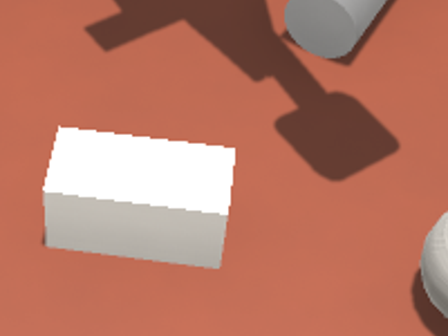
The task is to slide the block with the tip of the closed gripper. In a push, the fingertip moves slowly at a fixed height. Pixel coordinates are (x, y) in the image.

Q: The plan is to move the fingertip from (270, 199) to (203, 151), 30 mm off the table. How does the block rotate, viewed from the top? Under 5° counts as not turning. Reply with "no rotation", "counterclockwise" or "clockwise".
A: counterclockwise

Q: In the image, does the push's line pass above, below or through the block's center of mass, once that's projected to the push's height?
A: Above it

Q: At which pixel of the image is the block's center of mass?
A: (139, 198)
